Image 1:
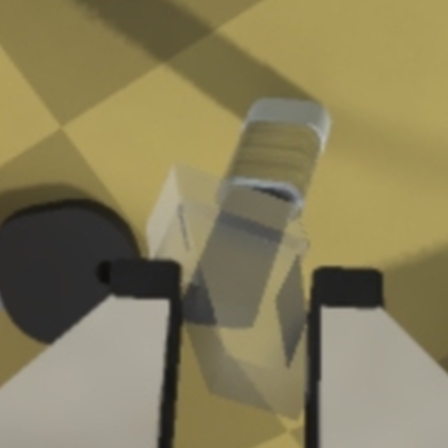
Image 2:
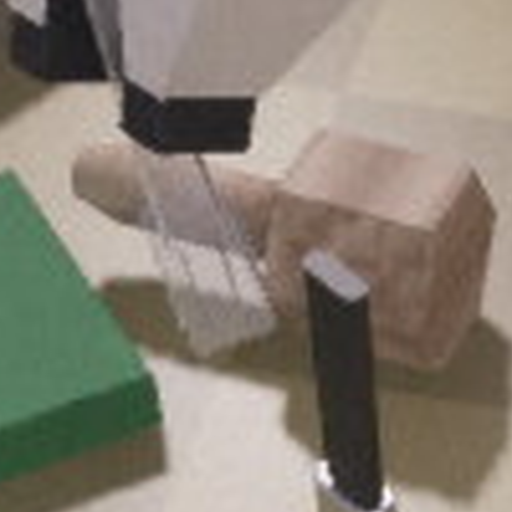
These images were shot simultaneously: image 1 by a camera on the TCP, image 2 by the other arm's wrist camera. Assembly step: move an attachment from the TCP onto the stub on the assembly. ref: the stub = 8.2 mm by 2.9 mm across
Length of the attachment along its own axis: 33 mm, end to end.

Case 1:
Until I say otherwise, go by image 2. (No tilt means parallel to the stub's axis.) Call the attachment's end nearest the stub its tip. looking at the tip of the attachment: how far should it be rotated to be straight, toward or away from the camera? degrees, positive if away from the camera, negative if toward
+12°

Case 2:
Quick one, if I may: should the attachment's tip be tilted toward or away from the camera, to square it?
Away

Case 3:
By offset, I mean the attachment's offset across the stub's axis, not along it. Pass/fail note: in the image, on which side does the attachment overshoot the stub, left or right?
Left

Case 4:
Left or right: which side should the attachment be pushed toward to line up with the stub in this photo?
right

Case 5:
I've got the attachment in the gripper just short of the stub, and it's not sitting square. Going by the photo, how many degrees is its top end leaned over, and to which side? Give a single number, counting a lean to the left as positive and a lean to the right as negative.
10°

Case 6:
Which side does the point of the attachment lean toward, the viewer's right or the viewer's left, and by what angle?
The viewer's right, 10°

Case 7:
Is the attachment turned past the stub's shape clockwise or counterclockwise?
clockwise

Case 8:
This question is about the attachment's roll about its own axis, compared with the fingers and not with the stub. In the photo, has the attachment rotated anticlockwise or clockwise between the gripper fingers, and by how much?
It has rotated 22° clockwise between the fingers.

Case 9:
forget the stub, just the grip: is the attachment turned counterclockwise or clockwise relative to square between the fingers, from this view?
clockwise

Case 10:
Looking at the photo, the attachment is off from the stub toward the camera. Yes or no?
Yes

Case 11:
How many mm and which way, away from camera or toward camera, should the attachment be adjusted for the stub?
6 mm away from the camera.
